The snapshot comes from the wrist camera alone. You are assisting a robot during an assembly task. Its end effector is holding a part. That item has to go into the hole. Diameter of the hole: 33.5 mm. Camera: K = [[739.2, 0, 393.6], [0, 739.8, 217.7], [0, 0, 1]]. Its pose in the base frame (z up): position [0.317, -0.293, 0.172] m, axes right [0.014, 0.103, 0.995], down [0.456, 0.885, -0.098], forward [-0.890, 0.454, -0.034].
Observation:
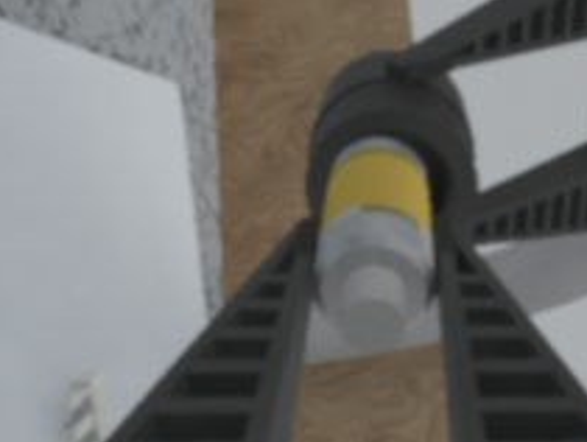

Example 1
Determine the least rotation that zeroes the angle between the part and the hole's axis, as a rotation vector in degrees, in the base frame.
[0, 0, 0]
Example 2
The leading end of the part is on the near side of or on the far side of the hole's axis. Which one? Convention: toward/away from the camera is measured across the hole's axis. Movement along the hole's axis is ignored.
near side
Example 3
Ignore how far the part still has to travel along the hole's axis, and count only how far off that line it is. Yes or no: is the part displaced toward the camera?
Yes
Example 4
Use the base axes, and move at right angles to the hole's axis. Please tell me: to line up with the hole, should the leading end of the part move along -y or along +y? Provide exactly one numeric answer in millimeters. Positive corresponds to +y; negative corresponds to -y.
8.3
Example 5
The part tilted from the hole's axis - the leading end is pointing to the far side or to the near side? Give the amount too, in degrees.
0°
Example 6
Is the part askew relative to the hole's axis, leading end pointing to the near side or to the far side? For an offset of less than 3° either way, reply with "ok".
ok
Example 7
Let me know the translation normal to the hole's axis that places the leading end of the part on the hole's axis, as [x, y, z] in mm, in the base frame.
[0.0, 8.3, 2.9]
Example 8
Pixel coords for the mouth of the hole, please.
(391, 191)
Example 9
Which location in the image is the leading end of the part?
(378, 180)
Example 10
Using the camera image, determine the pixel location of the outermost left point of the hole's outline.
(334, 190)
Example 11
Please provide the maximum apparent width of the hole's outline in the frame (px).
114
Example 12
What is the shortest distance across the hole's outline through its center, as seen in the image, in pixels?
103
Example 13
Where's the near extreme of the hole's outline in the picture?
(393, 137)
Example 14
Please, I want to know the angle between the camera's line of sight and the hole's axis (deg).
25
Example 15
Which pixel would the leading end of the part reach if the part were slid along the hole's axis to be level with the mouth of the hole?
(378, 166)
